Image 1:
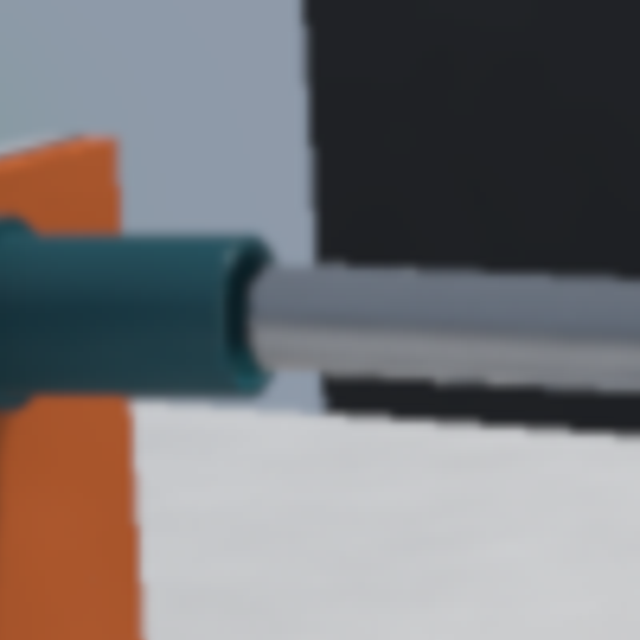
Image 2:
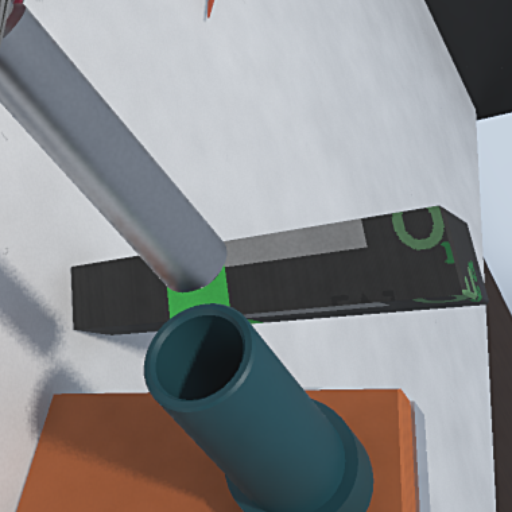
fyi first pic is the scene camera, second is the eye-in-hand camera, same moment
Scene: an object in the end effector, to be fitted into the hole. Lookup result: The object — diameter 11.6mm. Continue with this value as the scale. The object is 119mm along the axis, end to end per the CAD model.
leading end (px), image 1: (262, 316)
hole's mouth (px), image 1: (253, 316)
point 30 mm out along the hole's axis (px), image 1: (501, 319)
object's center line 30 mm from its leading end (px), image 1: (518, 329)
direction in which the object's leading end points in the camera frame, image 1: [-0.91, -0.03, 0.40]
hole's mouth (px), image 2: (195, 353)
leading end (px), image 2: (197, 267)
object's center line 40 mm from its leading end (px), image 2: (47, 94)
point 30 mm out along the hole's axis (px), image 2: (87, 229)
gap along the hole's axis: 6.3 mm
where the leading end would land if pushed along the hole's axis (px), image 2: (217, 291)
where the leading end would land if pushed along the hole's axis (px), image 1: (210, 315)
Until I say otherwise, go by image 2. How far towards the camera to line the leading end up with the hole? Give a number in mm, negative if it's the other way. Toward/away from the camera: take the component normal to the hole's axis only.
7.4
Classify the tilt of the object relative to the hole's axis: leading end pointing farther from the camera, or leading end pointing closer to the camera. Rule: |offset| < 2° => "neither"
neither
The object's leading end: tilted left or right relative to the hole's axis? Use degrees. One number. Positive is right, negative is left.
2
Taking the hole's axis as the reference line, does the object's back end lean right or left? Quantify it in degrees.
left, 2°
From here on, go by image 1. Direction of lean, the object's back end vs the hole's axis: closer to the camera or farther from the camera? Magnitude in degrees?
0°
